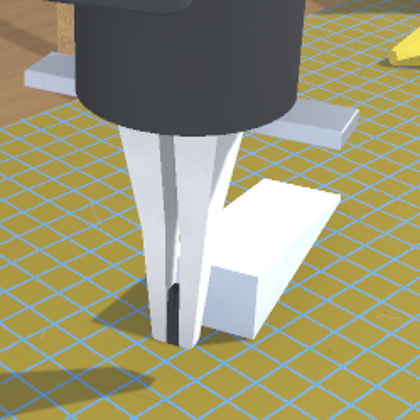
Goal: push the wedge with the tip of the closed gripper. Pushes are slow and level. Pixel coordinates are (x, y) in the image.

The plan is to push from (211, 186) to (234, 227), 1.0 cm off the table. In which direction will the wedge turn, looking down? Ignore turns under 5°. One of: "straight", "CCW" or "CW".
CW
